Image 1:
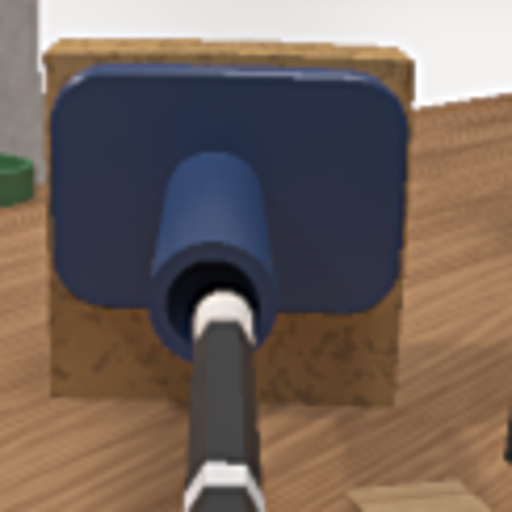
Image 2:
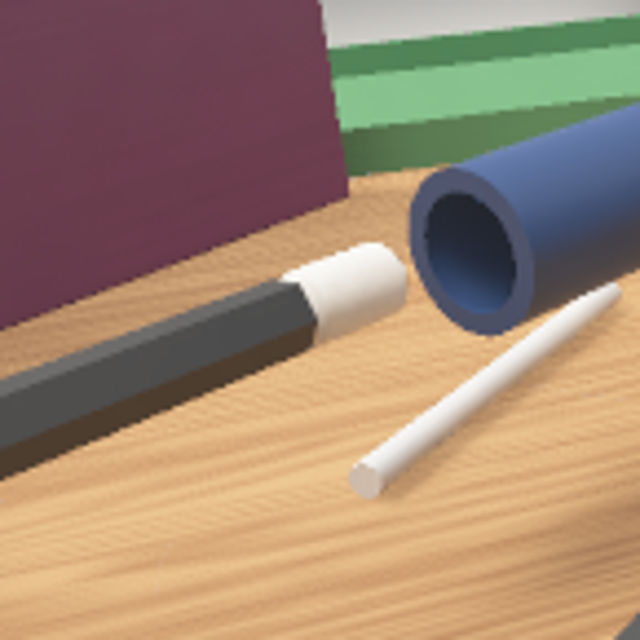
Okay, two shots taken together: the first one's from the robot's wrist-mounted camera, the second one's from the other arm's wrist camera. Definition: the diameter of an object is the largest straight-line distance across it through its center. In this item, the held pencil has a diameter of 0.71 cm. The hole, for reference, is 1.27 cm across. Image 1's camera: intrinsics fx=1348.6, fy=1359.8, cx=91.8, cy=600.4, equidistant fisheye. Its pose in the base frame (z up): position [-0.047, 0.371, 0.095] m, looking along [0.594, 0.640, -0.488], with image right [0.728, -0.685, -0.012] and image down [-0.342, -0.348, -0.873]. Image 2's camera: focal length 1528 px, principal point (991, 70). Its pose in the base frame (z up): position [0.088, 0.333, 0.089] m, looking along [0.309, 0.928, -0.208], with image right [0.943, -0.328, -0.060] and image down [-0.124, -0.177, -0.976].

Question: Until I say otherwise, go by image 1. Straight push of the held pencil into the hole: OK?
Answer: Yes. It's lined up and straight, so guide it straight in.

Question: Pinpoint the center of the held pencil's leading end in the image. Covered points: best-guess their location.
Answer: (223, 318)

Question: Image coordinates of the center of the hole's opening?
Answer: (212, 304)

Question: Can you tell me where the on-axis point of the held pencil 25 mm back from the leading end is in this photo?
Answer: (223, 386)

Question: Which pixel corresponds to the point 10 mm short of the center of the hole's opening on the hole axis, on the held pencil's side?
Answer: (212, 327)

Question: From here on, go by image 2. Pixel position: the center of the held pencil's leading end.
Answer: (389, 276)

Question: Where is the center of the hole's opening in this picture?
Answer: (469, 253)

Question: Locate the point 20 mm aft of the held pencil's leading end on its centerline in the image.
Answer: (188, 355)

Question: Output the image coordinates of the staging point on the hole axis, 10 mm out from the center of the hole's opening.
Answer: (386, 286)

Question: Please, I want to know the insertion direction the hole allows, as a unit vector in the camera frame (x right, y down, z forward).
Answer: [0.49, -0.21, 0.85]

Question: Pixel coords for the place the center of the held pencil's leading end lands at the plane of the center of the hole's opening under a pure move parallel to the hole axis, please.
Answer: (477, 241)

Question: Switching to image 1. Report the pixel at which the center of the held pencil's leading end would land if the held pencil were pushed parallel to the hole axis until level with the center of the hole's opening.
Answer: (223, 295)

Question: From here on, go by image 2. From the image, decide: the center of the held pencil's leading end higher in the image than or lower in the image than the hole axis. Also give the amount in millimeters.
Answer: 0.8 mm higher
